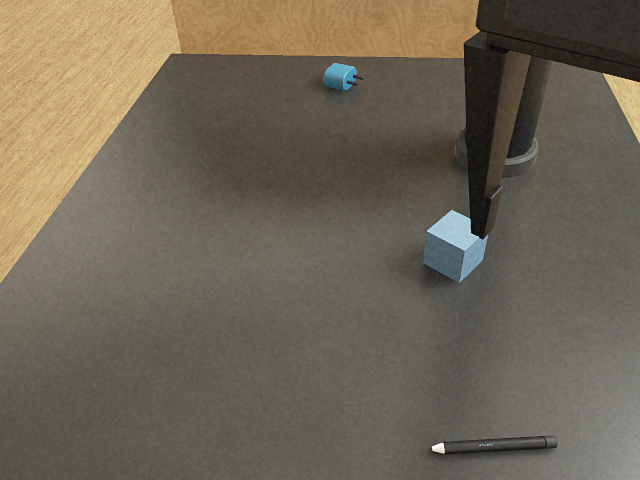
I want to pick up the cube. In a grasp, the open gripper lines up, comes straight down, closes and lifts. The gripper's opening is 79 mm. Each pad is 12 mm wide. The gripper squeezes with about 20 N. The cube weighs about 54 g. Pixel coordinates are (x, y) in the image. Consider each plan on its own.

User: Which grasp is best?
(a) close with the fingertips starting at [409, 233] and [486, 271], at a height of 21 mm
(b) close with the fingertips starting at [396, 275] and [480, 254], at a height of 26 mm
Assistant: (a)

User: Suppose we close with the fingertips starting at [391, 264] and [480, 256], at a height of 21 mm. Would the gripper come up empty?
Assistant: Yes.

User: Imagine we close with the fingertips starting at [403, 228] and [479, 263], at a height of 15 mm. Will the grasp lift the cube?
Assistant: Yes
